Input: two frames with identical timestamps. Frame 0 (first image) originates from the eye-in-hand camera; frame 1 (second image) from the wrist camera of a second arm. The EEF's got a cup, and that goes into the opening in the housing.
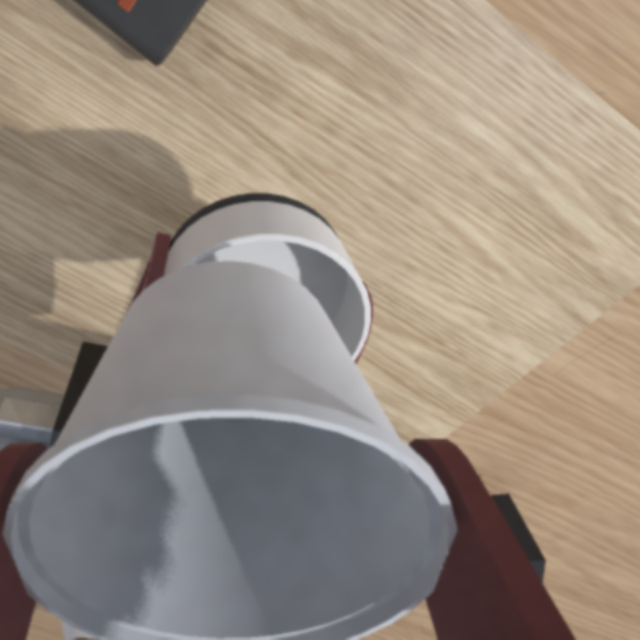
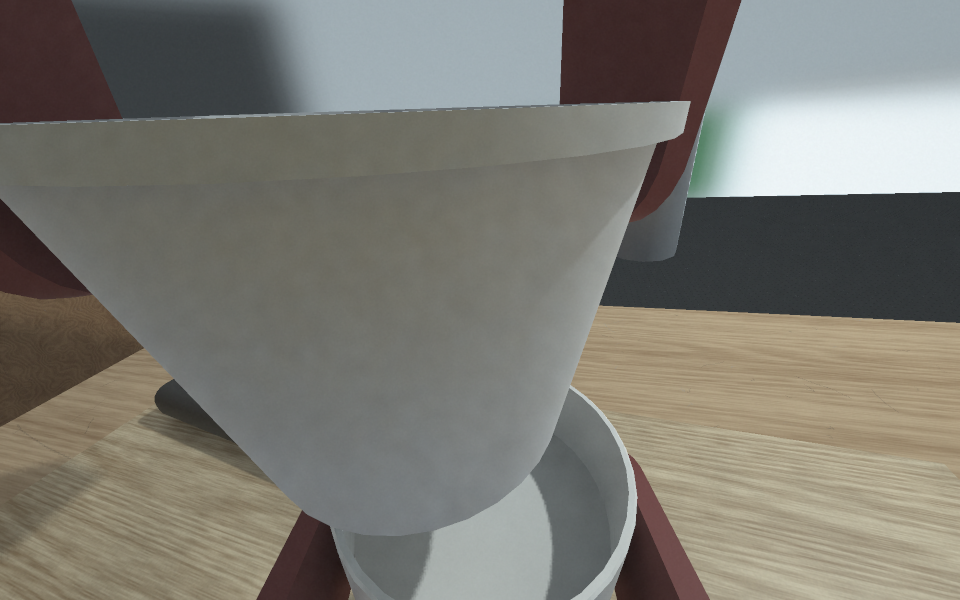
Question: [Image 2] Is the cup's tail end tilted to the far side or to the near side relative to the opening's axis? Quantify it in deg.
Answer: Near side, 1°
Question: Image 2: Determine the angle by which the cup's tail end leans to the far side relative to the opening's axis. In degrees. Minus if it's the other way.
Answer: -1
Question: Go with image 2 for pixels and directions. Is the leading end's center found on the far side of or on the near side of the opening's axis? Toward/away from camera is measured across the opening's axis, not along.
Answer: Far side
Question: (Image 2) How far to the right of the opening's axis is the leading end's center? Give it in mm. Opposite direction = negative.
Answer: -10
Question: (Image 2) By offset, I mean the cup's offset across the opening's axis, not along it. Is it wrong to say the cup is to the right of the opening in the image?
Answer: Yes
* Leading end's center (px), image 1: (225, 350)
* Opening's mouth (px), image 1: (262, 330)
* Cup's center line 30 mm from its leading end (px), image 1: (227, 492)
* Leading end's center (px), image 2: (420, 390)
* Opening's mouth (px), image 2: (481, 447)
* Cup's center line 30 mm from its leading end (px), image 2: (391, 202)
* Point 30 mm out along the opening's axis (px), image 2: (481, 292)
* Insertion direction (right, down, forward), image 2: [0.01, 0.88, 0.47]
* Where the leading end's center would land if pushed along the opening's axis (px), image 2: (425, 439)
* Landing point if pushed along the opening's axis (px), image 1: (223, 315)
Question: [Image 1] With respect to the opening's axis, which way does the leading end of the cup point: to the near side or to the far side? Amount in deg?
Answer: Near side, 1°
